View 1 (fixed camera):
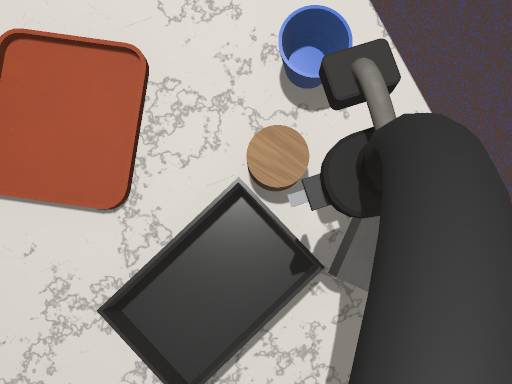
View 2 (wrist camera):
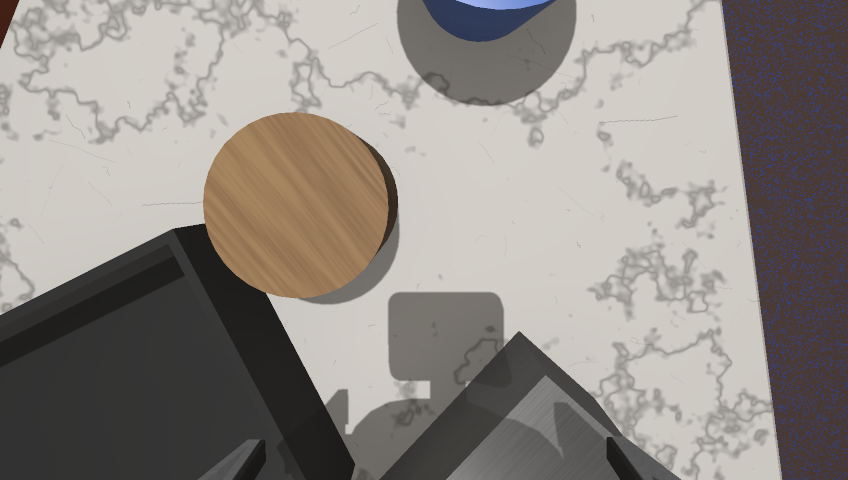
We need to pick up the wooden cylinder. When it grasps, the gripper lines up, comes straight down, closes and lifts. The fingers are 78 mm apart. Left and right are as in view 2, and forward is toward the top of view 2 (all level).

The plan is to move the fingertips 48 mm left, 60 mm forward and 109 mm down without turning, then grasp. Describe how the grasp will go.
It's held firmly, and lifts cleanly.

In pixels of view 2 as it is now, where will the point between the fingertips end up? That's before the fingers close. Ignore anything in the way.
(315, 186)

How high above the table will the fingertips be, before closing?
23 mm
